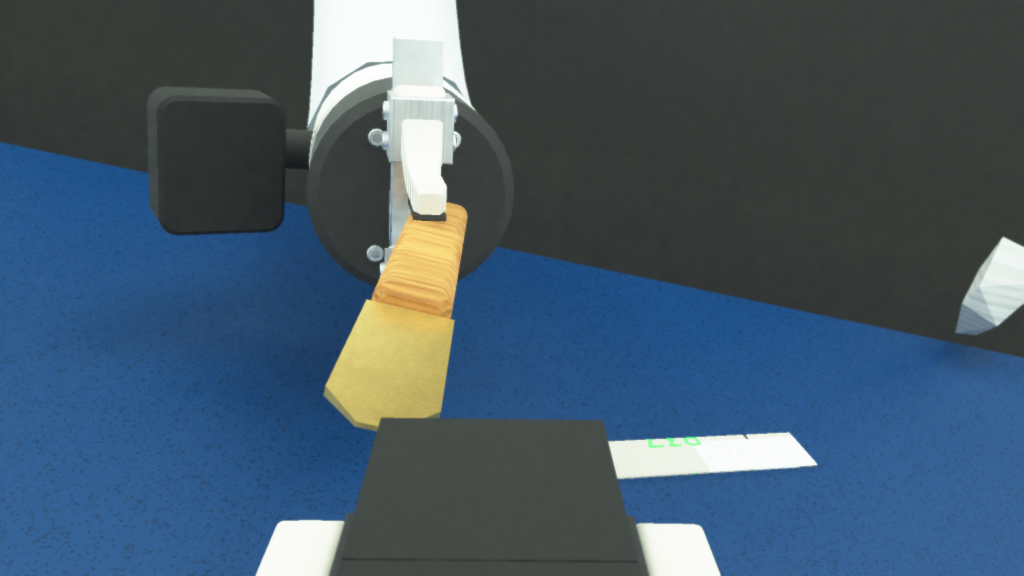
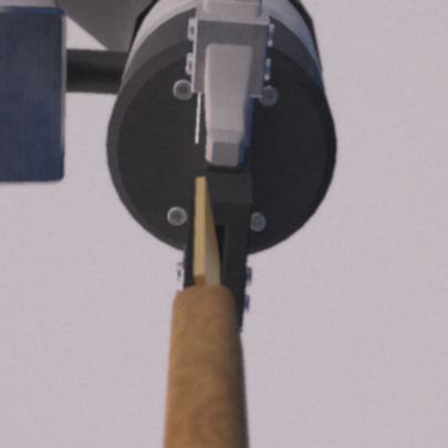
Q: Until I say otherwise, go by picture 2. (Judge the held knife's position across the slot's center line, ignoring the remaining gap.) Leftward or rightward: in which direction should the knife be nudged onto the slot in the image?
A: Rightward

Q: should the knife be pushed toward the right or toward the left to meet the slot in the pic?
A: toward the right

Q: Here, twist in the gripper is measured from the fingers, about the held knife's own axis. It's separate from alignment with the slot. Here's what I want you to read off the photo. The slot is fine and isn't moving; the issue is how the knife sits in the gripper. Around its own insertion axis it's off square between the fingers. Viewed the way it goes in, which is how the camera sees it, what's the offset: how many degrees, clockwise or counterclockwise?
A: 11 degrees counterclockwise

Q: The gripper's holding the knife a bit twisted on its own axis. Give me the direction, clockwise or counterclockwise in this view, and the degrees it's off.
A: Counterclockwise, 11°

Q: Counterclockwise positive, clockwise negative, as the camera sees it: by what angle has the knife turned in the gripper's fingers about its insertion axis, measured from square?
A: 11°

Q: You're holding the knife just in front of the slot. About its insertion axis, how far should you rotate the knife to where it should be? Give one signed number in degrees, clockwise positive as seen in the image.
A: +13°

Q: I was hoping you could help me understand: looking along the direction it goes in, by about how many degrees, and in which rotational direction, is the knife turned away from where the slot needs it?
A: 13° counterclockwise

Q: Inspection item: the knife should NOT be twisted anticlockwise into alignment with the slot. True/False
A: True

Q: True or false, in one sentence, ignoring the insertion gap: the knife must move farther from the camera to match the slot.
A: True, it must move farther from the camera.

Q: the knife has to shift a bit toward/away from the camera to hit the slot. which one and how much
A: away, 15.2 mm
